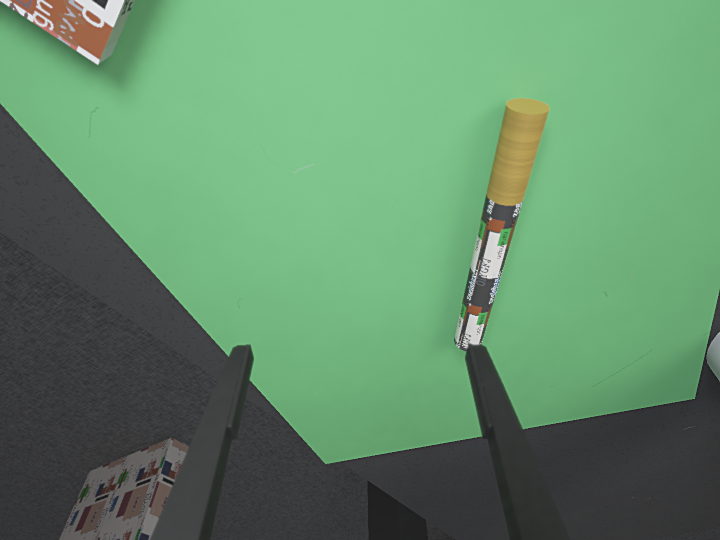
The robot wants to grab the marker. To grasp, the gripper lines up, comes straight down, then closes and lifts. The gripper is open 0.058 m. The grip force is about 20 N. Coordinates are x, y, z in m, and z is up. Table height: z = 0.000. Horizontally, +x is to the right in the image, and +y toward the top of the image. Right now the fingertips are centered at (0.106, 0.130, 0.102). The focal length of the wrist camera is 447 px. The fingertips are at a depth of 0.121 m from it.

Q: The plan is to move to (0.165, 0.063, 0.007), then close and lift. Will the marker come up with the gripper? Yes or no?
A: Yes

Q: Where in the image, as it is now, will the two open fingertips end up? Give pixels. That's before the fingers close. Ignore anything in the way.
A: (416, 289) and (526, 289)

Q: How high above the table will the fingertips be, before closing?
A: 0.007 m
